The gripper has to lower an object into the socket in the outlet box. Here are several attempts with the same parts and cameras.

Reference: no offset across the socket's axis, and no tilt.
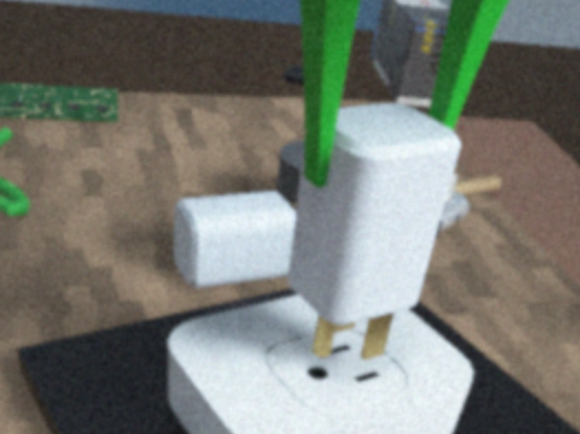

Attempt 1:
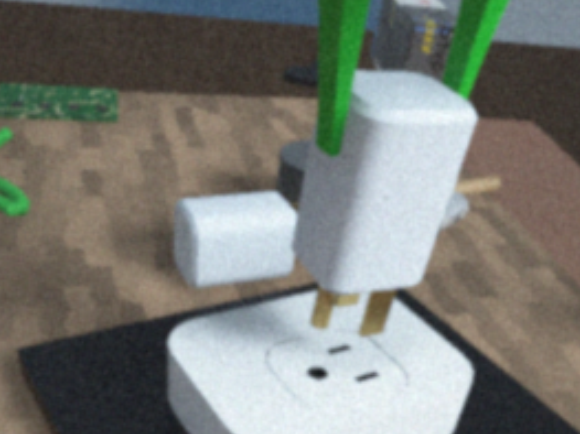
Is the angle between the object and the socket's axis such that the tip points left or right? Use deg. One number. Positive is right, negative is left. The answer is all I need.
-3.4
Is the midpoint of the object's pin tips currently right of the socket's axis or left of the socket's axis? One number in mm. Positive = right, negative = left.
-1.4
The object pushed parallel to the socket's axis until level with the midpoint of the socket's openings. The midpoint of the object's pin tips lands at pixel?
(331, 362)

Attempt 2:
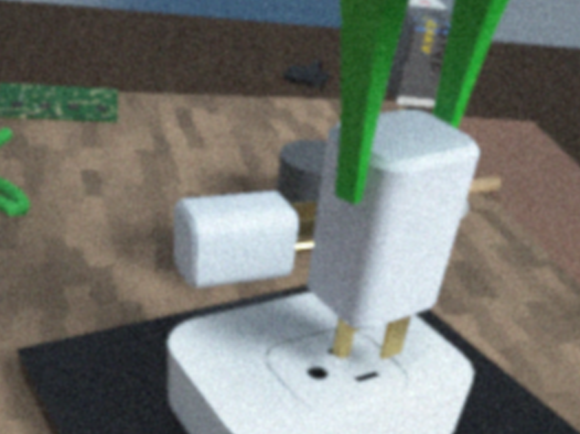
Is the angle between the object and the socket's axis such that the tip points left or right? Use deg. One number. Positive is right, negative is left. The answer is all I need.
0.4
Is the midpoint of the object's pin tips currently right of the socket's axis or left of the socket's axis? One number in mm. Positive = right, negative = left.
4.6
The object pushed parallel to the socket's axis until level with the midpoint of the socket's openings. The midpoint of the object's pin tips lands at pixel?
(355, 361)
